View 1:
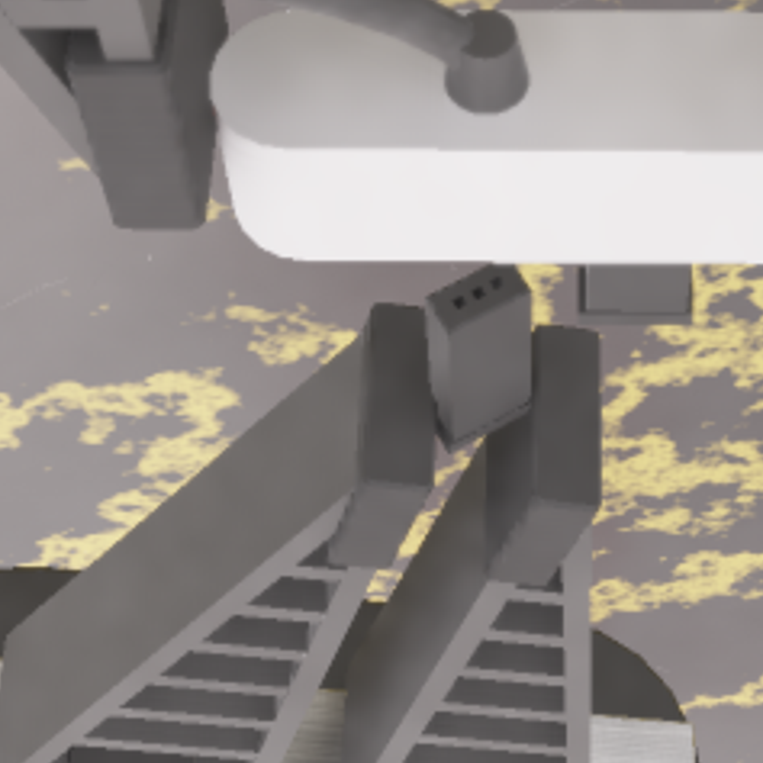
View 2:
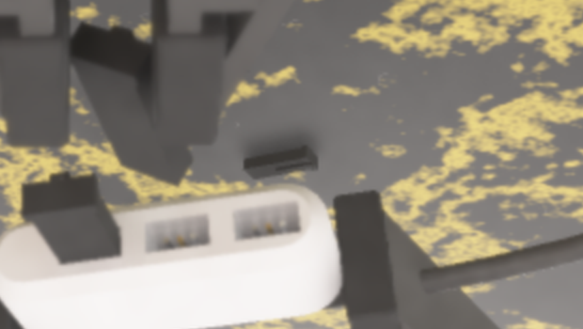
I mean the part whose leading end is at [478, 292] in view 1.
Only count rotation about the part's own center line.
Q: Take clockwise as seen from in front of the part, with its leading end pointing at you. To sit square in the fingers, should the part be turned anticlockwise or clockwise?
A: Clockwise
